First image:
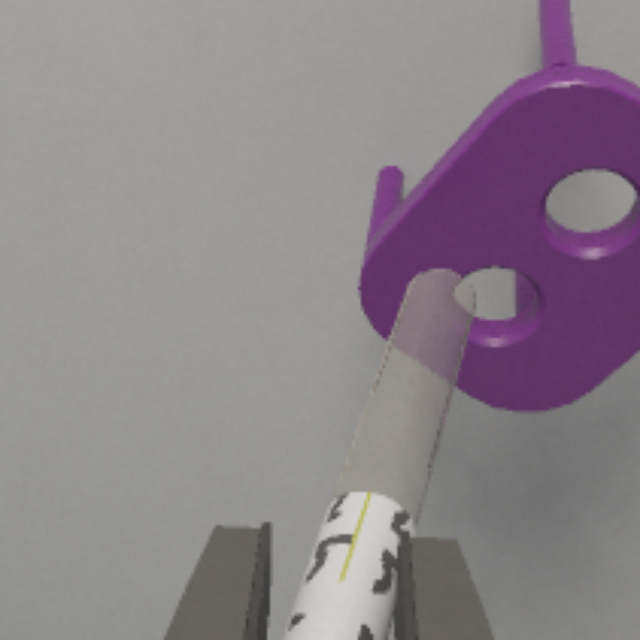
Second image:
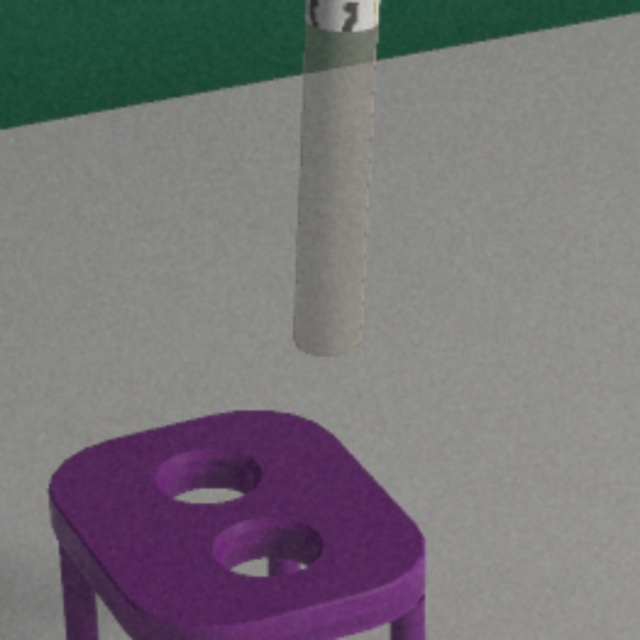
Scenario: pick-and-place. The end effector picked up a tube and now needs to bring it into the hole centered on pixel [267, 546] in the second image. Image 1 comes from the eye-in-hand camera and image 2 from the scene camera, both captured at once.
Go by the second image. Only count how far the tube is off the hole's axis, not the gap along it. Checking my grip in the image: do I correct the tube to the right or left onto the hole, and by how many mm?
Left, 9.2 mm
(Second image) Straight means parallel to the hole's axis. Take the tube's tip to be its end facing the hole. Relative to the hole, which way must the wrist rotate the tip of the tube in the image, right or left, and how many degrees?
Right, 4 degrees
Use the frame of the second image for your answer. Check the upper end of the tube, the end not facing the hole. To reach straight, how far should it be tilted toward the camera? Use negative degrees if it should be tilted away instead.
6°
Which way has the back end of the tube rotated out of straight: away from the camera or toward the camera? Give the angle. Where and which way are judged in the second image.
Away from the camera, 6°
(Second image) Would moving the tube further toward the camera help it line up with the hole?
Yes
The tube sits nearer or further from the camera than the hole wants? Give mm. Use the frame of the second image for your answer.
Further, 18.8 mm.
